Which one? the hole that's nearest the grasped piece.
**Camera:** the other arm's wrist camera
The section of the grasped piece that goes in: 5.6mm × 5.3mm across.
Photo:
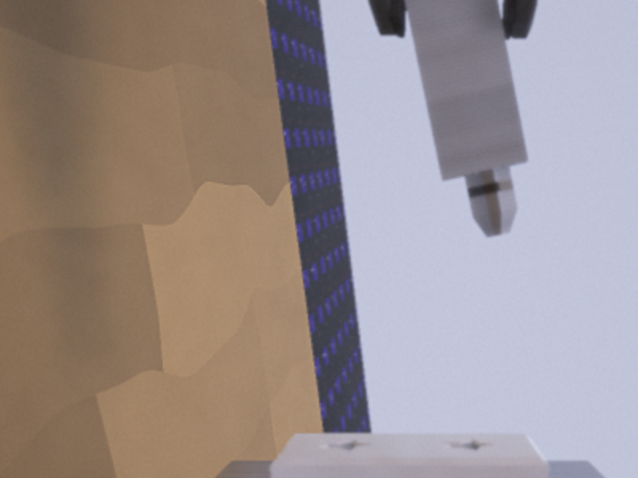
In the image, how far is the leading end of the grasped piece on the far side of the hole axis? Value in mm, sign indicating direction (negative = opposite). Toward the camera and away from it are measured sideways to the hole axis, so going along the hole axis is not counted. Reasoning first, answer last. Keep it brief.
Tip at (497, 235), hole at (465, 444)
Gap along the axis ≈ 25.6 mm
Pushed straight in, it lands at (495, 448)
Its miss has a component of 3.8 px closer to the camera
Scale that way ≈ 1.65 px/mm
Offset = 3.8 / 1.65 = 2.3 mm
So: -2.3
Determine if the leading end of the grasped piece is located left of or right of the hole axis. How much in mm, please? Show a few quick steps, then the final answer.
Tip at (497, 235), hole at (465, 444)
Gap along the axis ≈ 25.6 mm
Pushed straight in, it lands at (495, 448)
Its miss has a component of 29.5 px right
Scale that way ≈ 8.19 px/mm
Offset = 29.5 / 8.19 = 3.6 mm
So: 3.6 mm right
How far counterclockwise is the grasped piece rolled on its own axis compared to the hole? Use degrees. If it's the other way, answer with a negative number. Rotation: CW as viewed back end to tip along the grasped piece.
-4
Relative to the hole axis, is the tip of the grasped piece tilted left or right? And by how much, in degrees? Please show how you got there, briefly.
Tip at (497, 235)
20 mm back along its center line: (463, 63)
If it were straight, that would be at (498, 61)
The difference has a component of 35.7 px left
At about 8.69 px/mm, that's 35.7 / 8.69 = 4.1 mm
Its back end leans asin(4.1 / 20) = 12° that way, so its tip points right
So: 12° right
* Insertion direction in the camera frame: [0.00, 1.00, 0.10]
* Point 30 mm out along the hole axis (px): (467, 199)
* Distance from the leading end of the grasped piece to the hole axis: 4.3 mm
